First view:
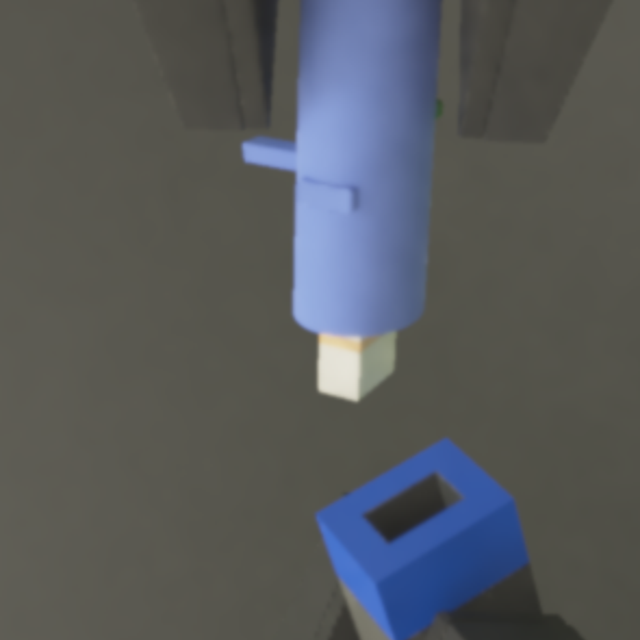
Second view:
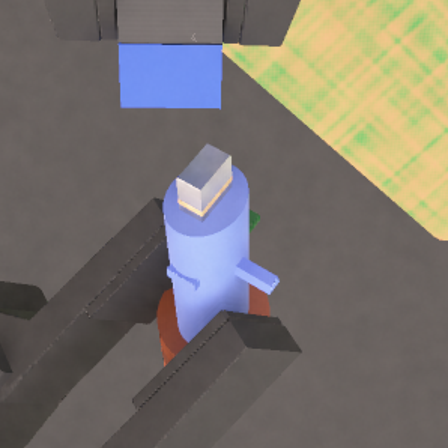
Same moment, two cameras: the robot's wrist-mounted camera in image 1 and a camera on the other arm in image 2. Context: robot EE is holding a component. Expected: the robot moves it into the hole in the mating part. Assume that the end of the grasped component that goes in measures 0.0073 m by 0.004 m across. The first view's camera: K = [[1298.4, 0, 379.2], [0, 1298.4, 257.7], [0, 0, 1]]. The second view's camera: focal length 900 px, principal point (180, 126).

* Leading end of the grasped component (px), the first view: (356, 381)
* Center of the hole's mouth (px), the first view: (412, 506)
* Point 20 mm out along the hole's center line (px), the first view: (361, 340)
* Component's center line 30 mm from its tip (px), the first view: (369, 58)
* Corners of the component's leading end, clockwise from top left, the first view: (318, 391), (356, 362), (393, 371), (357, 402)
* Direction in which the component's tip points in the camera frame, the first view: [-0.04, 0.94, 0.35]
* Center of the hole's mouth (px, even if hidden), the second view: (173, 78)
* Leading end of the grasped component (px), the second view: (204, 166)
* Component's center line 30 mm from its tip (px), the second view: (211, 279)
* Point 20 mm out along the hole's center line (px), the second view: (173, 206)
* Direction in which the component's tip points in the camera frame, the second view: [-0.06, -0.64, -0.77]
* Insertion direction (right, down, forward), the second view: [0.00, -0.86, -0.51]
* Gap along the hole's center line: 0.0131 m
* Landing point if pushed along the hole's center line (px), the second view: (205, 79)
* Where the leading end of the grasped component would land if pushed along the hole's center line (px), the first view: (389, 485)

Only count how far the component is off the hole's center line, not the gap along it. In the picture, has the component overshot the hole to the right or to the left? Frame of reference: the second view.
It has overshot to the right.

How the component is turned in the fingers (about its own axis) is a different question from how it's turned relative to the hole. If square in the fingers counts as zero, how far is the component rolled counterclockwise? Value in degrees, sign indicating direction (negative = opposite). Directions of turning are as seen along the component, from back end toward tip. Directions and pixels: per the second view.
-26.5

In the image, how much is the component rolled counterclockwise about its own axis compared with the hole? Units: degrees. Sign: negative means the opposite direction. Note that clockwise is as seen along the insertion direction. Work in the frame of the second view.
34.6

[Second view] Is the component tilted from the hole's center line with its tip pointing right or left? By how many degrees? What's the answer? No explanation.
Left, 3.1°

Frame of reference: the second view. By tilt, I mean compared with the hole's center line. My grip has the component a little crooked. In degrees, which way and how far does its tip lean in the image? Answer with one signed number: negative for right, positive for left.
3.1°

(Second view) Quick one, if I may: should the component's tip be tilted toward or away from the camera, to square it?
Away

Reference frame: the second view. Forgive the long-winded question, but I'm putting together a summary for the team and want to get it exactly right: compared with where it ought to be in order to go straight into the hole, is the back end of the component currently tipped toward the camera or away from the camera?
Away

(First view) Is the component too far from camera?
Yes

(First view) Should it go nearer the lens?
Yes
